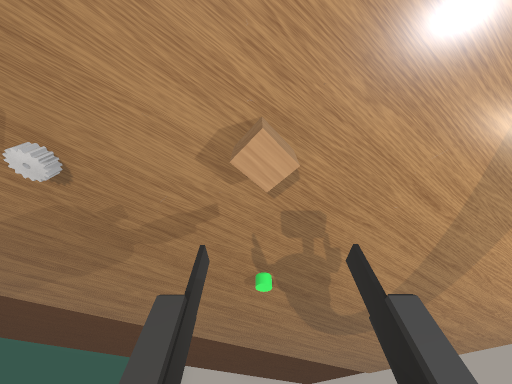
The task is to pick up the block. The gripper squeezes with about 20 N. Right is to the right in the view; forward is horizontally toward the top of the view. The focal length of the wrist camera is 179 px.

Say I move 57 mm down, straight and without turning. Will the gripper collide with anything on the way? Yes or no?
No
